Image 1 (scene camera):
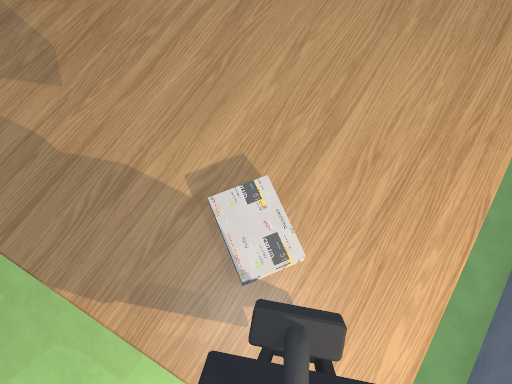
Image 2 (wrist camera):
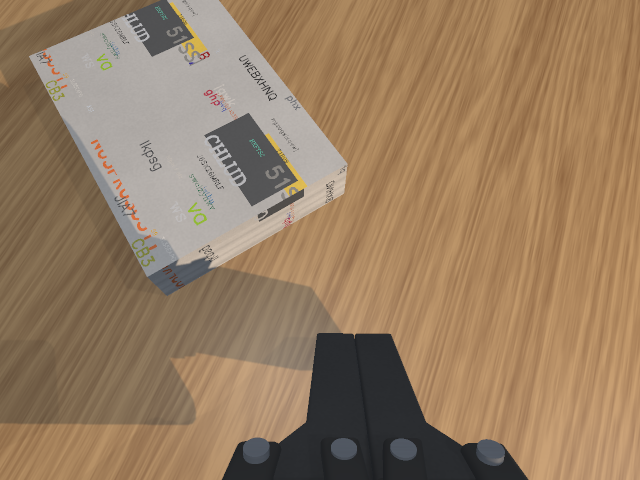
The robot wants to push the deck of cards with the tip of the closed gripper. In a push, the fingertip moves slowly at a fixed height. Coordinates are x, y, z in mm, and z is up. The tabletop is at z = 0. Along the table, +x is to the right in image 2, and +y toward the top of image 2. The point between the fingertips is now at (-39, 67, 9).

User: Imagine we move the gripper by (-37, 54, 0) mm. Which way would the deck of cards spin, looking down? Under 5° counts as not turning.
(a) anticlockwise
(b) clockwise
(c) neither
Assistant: c

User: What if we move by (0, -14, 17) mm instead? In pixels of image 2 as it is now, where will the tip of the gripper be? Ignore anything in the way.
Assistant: (360, 409)

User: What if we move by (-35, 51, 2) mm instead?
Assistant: (236, 188)

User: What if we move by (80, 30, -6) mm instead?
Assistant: (607, 262)
